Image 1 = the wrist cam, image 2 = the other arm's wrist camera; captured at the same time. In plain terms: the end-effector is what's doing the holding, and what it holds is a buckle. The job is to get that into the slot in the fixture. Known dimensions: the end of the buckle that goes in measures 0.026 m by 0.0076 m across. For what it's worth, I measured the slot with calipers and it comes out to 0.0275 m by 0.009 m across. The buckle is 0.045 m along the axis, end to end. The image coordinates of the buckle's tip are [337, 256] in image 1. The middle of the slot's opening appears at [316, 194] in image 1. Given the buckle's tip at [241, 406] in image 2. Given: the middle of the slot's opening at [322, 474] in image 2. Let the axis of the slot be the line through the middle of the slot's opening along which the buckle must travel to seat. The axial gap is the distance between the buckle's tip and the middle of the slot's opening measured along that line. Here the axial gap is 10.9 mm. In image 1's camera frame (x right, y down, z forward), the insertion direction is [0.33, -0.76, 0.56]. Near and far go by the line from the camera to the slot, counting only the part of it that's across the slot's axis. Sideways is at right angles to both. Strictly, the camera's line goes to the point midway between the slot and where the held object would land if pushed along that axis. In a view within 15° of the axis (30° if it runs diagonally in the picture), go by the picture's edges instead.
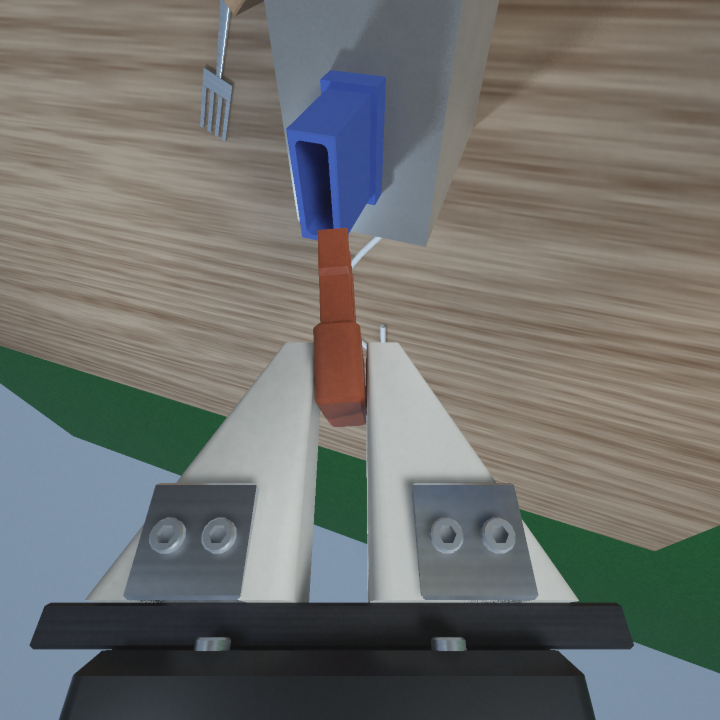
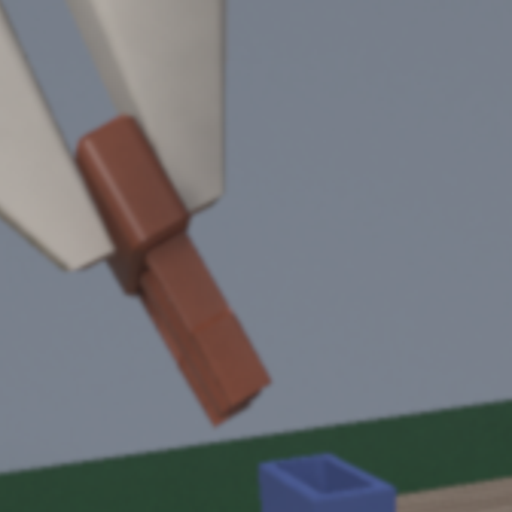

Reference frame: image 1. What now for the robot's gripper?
Tilt the buckle's rear end 28.1 deg to the left and 3.4 deg toward the viewer, pivoting on its tip. Move the buckle 14 mm to the left and 4 mm toward the viewer. Then guide it straight in.

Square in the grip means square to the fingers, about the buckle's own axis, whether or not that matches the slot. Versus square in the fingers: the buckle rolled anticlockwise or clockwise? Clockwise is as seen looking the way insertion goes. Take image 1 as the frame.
Anticlockwise
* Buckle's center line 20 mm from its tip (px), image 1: [340, 322]
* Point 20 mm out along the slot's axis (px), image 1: [284, 236]
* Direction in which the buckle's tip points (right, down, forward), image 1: [-0.06, -0.94, 0.33]
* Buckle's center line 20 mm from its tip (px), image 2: [179, 298]
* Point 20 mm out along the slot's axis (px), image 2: [313, 347]
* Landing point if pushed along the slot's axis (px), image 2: [247, 471]
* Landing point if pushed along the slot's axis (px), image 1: [350, 233]

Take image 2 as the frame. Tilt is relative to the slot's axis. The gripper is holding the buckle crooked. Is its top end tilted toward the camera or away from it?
away

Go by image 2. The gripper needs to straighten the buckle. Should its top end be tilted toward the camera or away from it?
toward
